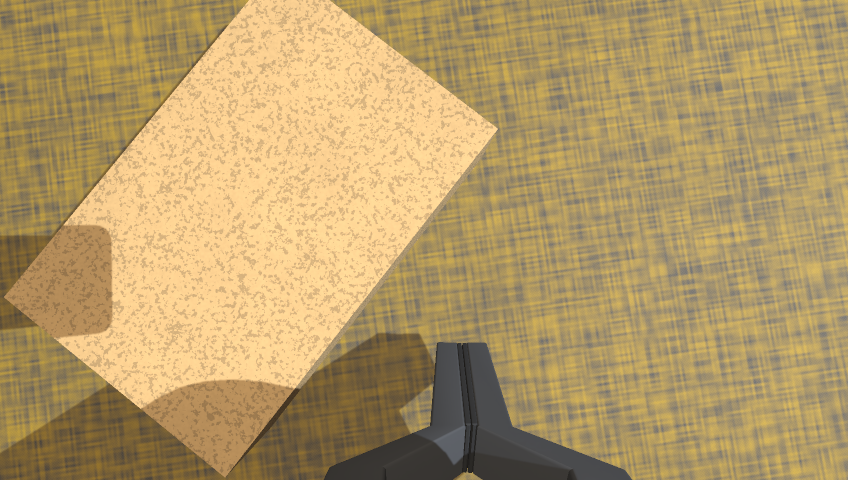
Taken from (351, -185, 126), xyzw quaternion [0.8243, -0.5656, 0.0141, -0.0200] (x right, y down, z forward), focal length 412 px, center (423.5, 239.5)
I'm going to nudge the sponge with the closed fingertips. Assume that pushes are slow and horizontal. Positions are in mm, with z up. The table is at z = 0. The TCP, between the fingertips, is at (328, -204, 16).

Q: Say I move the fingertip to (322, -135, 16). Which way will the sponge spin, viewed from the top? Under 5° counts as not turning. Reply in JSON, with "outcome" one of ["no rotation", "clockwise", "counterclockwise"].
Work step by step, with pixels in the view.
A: The push goes from (460, 365) to (210, 292).
In the view, it goes mostly left.
The center of mass is at (275, 218).
The push's line passes below the center of mass.
Pushing left, below the center of mass, turns it clockwise.
Answer: {"outcome": "clockwise"}

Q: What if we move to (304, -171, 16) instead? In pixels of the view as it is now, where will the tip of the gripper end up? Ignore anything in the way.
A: (308, 405)
